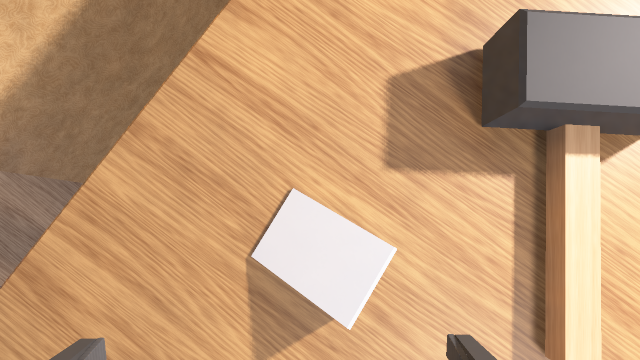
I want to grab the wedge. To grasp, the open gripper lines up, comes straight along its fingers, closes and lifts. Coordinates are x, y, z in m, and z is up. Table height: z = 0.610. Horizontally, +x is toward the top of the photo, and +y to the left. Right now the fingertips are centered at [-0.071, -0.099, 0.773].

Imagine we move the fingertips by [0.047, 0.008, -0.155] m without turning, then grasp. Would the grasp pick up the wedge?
No
